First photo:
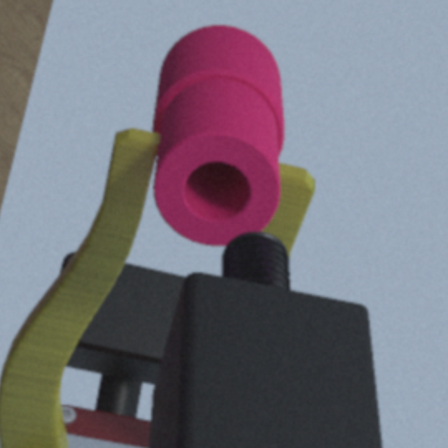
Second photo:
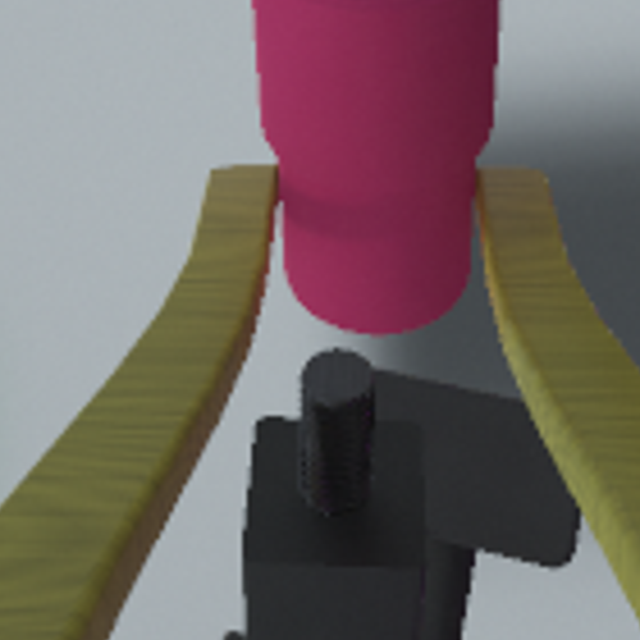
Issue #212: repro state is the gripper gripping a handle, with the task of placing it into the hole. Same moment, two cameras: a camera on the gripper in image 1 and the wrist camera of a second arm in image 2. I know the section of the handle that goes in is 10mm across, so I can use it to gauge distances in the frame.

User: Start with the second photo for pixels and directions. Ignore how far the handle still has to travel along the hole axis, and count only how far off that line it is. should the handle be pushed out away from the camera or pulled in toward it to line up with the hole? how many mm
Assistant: pulled in toward the camera, 4.8 mm
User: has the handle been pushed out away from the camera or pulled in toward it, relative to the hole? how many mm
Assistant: pushed out away from the camera, 4.8 mm
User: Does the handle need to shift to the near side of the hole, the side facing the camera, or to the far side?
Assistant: near
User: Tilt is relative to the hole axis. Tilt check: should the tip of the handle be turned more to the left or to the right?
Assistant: left
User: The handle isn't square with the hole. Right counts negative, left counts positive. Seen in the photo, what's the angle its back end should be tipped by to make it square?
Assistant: -1.7°
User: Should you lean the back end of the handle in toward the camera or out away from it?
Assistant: away
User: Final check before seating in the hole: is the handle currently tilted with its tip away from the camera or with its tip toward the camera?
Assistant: It is tilted with its tip 7.0° away from the camera.
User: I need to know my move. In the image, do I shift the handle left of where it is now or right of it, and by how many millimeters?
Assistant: Right of it, 4.9 mm
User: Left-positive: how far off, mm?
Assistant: 4.9 mm
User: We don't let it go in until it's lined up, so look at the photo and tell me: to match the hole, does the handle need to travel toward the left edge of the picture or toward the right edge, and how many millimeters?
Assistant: Toward the right edge, 4.9 mm
